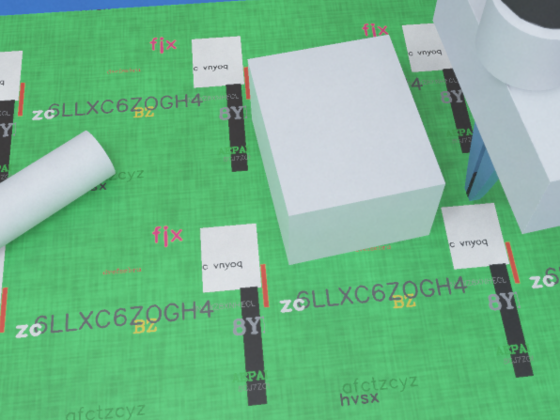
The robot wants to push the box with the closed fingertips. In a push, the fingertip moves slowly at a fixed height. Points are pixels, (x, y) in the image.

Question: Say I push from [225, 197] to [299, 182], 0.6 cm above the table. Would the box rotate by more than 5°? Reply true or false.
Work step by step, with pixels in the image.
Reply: In the image, it goes mostly right.
The center of mass is at [339, 148]. Projected to the push's height, it's at [337, 170].
The push's line passes through the center of mass.
Pushing right, through the center of mass, slides it with almost no turn.
Answer: false
